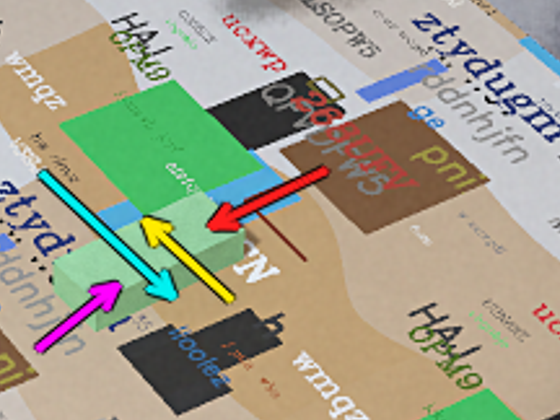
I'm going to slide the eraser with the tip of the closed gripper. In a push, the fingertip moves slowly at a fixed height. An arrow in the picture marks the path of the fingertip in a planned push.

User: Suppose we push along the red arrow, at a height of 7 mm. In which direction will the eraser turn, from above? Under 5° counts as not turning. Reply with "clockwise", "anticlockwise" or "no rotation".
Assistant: no rotation
